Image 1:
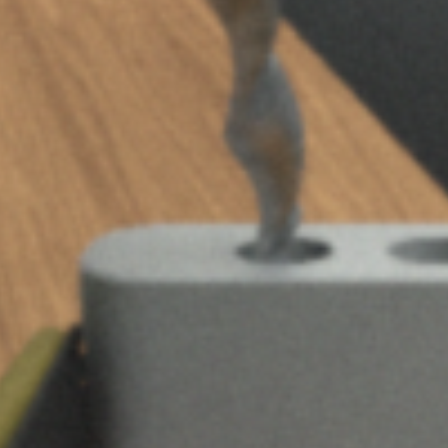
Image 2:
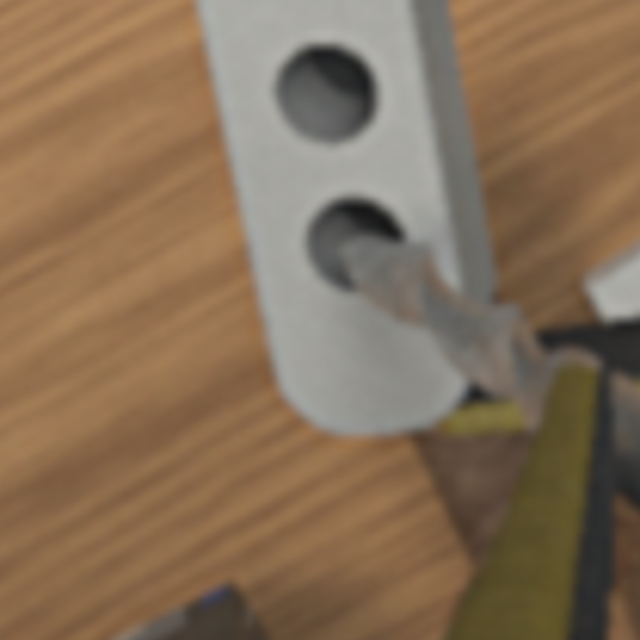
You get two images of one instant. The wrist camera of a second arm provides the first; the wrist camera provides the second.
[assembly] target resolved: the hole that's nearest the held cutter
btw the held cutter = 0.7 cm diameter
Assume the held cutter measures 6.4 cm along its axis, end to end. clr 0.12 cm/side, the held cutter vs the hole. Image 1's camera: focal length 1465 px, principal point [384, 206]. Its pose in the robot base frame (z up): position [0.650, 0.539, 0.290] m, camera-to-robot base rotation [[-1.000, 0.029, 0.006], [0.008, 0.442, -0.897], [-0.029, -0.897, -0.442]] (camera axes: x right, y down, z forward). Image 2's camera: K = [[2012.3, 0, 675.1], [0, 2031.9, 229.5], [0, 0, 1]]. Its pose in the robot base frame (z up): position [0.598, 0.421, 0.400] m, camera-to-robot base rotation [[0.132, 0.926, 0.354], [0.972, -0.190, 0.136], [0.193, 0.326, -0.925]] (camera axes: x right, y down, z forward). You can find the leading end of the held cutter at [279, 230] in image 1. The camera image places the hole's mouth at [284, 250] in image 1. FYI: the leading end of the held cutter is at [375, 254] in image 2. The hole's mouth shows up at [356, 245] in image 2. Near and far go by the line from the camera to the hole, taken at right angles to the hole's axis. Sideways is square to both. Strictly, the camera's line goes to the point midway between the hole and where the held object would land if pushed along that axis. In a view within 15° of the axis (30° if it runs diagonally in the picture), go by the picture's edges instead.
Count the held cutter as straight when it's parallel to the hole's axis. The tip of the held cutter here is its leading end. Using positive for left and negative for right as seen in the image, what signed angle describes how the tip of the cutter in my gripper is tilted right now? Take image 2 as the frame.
28°
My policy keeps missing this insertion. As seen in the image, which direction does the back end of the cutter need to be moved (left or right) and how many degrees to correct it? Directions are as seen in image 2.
Left, 28 degrees
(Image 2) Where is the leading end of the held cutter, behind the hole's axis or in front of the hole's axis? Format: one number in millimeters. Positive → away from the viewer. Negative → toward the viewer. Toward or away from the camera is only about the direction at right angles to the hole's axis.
-0.9
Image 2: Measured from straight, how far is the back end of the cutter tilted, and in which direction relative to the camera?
16°, toward the camera
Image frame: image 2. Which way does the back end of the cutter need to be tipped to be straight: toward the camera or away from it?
The back end needs to be tipped away from the camera.
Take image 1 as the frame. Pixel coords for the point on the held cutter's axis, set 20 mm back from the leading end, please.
[252, 63]
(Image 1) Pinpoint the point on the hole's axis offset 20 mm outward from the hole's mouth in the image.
[280, 36]
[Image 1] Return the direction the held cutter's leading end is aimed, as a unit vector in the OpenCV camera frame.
[0.06, 0.69, 0.72]
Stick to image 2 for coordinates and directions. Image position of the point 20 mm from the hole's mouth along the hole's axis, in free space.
[316, 328]
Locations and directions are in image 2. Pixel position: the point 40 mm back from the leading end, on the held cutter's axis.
[588, 412]
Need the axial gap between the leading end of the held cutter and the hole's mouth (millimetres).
2.5 mm
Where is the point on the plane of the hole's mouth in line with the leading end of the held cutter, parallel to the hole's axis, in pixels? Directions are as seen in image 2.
[379, 245]
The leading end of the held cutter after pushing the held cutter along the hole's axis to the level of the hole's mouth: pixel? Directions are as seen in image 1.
[280, 256]
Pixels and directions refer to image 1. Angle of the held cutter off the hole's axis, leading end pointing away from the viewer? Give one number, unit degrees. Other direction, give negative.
31
